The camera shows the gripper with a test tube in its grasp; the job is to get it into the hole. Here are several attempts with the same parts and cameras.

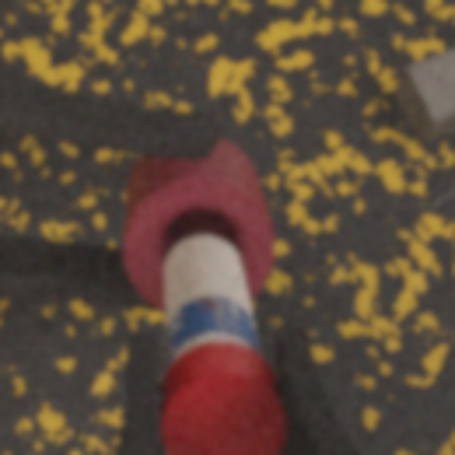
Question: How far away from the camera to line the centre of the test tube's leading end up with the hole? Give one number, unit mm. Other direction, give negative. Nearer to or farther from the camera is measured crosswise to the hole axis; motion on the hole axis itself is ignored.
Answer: 0.0
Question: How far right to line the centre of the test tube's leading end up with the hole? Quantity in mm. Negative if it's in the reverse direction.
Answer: 0.0
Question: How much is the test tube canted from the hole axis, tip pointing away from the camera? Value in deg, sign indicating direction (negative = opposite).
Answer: 0.0
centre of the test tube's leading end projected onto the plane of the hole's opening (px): [199, 250]
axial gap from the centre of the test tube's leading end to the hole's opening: 6.6 mm

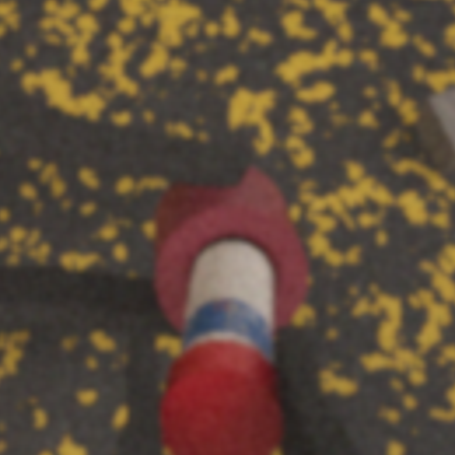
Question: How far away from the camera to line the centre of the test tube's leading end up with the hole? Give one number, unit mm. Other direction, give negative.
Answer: +2.1
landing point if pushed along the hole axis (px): [229, 264]
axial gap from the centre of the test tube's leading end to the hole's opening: 4.5 mm

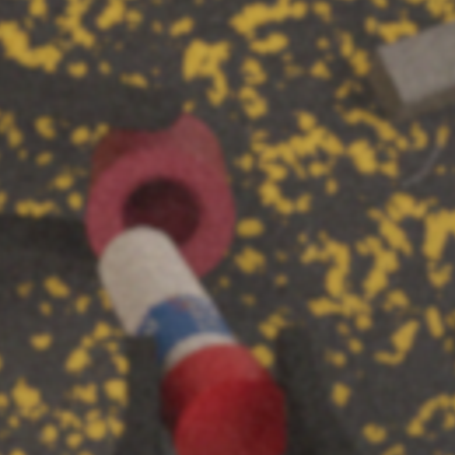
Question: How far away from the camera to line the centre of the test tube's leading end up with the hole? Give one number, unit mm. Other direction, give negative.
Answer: -1.3
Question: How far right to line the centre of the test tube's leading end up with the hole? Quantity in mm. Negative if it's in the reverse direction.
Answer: +3.3
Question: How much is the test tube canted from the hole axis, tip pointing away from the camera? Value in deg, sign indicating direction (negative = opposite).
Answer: -3.1
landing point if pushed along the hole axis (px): [136, 229]
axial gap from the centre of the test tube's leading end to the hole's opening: 12.1 mm

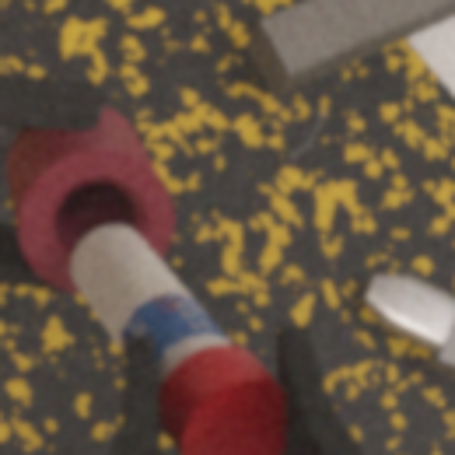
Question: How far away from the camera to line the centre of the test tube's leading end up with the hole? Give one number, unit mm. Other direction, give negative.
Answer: -2.9
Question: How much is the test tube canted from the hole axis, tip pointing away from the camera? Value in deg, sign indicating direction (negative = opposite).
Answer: -5.5
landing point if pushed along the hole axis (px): [101, 245]
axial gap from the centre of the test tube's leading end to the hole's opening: 4.4 mm

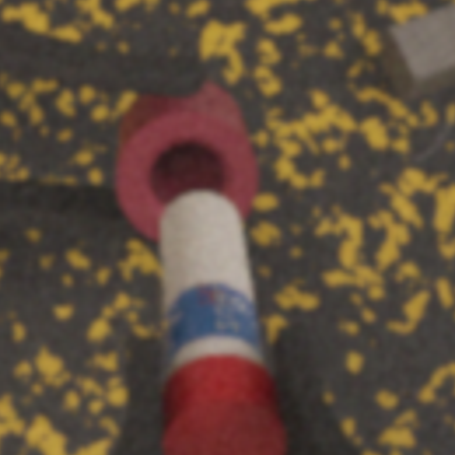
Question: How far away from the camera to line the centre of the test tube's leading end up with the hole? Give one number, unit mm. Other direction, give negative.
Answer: +1.2
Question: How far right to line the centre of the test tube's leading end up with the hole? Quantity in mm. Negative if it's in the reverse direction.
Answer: -0.9
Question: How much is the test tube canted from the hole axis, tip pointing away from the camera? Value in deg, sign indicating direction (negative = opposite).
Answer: -12.7
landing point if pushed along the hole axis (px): [192, 172]
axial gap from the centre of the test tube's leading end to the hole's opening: 20.9 mm

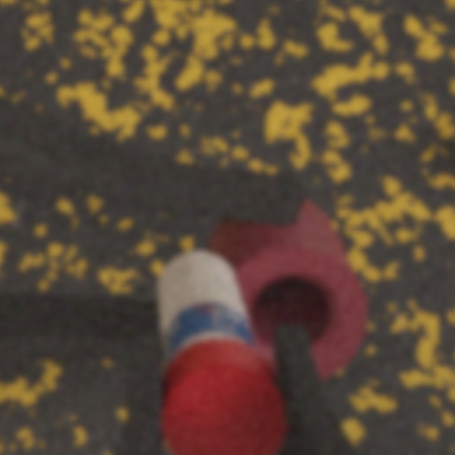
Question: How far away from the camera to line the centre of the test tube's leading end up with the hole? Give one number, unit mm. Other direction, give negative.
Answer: +8.5
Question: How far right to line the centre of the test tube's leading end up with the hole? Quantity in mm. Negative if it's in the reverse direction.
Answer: +11.4
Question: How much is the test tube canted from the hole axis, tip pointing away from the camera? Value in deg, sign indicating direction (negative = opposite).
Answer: +3.5
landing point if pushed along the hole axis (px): [195, 278]
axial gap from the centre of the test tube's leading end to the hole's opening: 2.9 mm

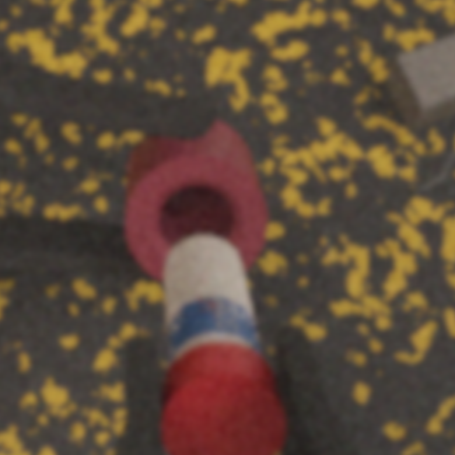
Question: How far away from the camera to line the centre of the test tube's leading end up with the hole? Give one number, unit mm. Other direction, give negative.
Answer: +0.1
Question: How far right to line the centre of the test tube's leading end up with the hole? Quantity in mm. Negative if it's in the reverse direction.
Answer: 0.0
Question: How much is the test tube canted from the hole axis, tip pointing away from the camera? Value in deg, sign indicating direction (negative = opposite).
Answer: 0.0
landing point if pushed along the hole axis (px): [196, 223]
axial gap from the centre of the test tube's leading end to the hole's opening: 17.1 mm

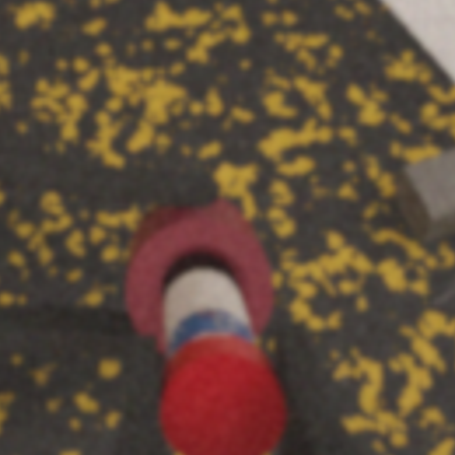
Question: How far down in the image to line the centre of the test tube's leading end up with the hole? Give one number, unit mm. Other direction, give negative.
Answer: +0.4
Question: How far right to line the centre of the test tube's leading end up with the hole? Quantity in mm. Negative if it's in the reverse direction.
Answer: 0.0
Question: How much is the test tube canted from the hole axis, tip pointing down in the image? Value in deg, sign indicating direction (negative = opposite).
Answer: +0.1
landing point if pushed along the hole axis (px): [199, 289]
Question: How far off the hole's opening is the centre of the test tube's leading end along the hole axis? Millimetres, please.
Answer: Hard to tell when looking along the axis: about 5 to 23 mm. A look from the side would help.
